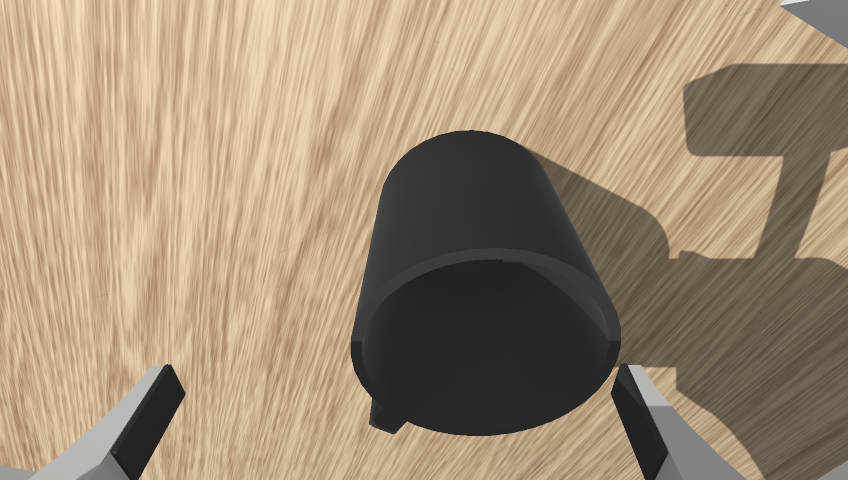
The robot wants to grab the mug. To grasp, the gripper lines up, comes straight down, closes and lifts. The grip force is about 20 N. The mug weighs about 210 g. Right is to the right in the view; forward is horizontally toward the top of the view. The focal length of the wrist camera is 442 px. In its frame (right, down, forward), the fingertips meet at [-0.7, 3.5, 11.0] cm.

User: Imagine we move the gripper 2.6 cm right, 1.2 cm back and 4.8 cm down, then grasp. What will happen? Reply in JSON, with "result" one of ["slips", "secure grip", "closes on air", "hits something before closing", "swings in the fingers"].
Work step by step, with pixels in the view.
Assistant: Open fingertips: [325, 292] and [633, 290]
Their height above the table: 5.6 cm
Way in: clear.
The fingers overlap it by 3.0 cm from their tips.
Width at the pads: 7.9 cm
Once gripped, the pads press on it head-on.
Weight: about 210 g
Center of mass: [462, 270], 0.6 cm horizontally from the middle of where it's gripped
The pads can hold that.
Answer: {"result": "secure grip"}

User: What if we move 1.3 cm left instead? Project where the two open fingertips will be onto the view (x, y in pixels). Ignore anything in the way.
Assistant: [127, 378] and [560, 377]

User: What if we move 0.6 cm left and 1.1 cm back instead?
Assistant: [169, 405] and [581, 405]

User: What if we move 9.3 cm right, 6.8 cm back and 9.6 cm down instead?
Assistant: [487, 316] and [701, 315]

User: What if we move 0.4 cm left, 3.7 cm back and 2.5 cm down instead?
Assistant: [233, 391] and [550, 391]
